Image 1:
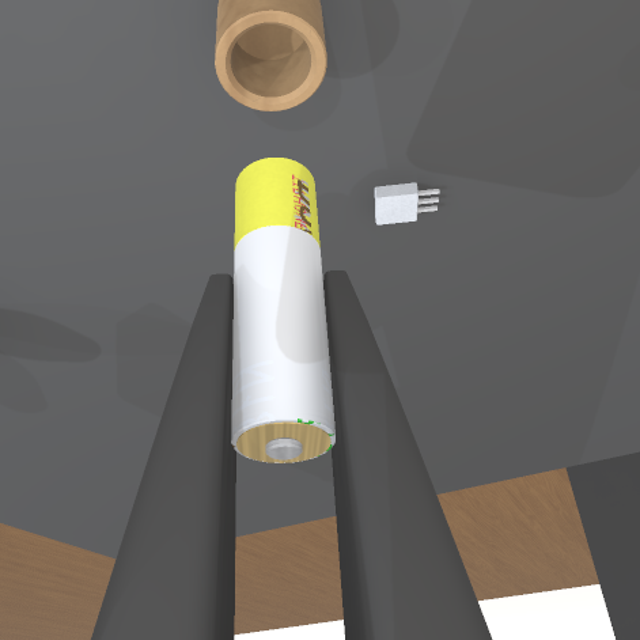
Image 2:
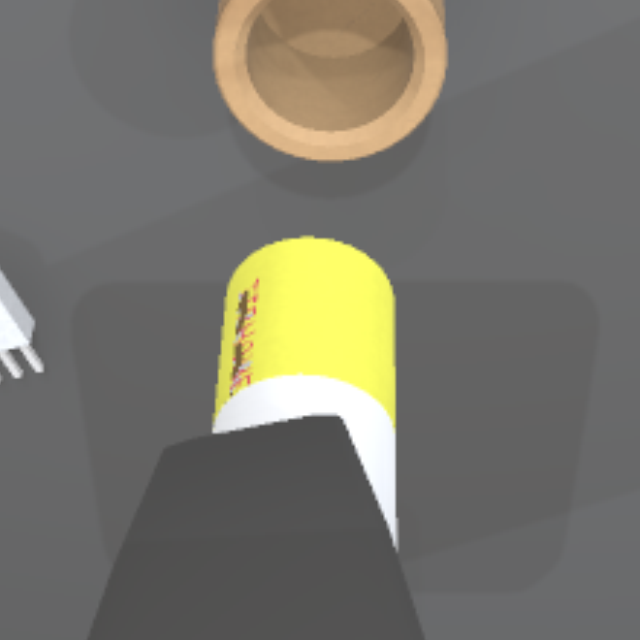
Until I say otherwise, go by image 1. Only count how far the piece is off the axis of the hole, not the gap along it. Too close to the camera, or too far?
Too far.
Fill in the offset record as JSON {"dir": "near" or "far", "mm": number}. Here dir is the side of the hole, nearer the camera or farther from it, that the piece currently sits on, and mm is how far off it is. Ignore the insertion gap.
{"dir": "far", "mm": 0.8}
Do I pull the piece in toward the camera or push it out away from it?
Pull it in toward the camera, 0.8 mm.
